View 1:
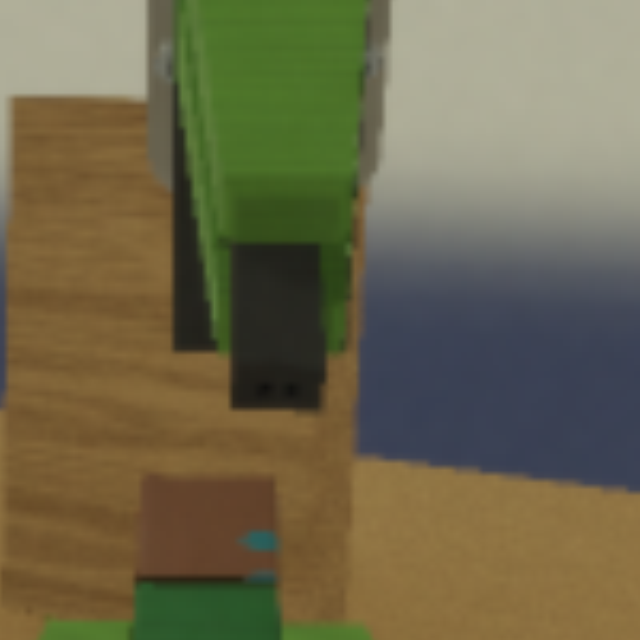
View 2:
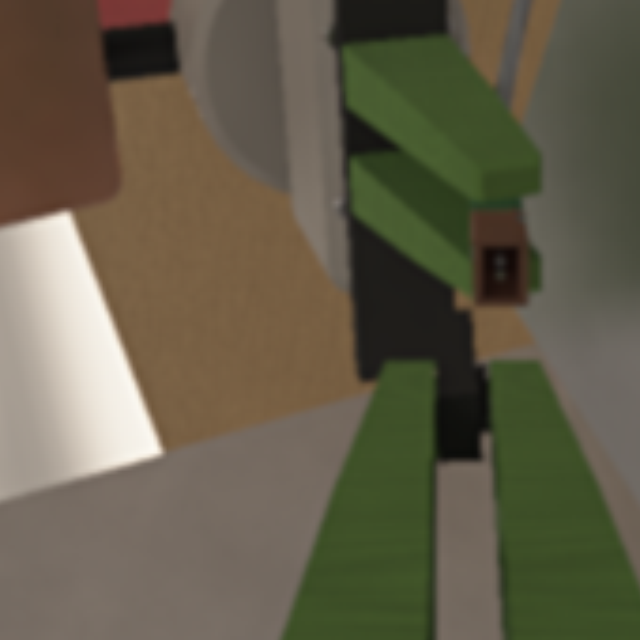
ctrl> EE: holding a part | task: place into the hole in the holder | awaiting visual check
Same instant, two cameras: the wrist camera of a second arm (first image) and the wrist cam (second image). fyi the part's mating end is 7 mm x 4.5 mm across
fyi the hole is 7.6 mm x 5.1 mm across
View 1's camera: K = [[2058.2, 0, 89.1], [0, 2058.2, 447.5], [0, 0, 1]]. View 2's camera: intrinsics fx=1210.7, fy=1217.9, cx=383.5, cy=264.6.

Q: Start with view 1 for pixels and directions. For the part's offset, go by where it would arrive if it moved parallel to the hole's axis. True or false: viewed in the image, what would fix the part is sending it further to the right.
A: False

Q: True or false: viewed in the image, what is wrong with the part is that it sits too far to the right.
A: True

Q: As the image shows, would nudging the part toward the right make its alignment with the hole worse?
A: Yes

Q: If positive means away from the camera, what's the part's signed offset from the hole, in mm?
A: -6.0 mm

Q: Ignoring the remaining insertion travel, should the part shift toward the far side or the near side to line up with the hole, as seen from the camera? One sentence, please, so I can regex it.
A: It should shift toward the far side.
